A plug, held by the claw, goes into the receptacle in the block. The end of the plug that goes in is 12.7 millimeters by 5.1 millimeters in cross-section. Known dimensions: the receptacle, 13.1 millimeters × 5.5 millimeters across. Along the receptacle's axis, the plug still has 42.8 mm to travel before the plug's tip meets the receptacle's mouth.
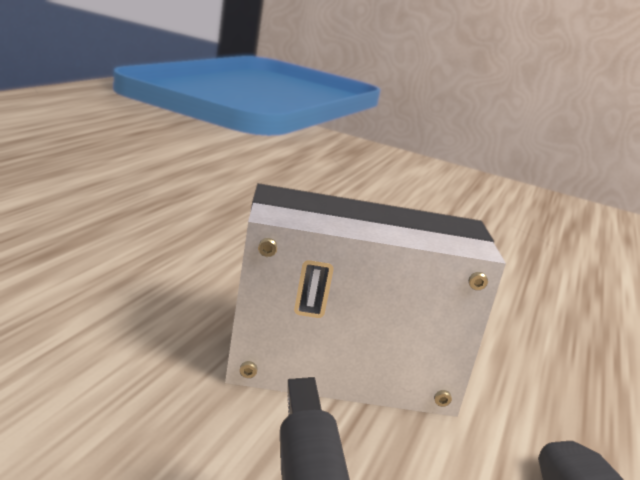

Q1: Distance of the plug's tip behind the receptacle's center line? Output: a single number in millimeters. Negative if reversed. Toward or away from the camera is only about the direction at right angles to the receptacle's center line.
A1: 2
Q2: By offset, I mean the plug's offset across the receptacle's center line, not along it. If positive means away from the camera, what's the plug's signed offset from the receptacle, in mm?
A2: +2 mm
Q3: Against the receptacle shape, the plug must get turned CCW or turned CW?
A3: CW
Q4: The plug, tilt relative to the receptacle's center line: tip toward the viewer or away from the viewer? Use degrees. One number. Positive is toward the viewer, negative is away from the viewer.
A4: 1
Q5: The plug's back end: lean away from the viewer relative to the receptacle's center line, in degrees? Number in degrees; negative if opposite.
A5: 1
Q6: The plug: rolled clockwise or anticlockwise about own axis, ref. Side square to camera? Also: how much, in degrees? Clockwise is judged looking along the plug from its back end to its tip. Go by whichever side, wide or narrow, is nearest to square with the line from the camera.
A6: Clockwise, 7 degrees
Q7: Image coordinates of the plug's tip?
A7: x=301, y=405
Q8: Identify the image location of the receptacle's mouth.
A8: x=313, y=289
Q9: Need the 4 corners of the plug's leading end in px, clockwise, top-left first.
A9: x=287, y=378, x=315, y=375, x=315, y=430, x=288, y=433
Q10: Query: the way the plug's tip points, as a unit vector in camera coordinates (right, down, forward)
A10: [-0.13, -0.42, 0.90]
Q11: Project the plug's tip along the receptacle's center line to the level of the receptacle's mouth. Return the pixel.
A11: x=306, y=296
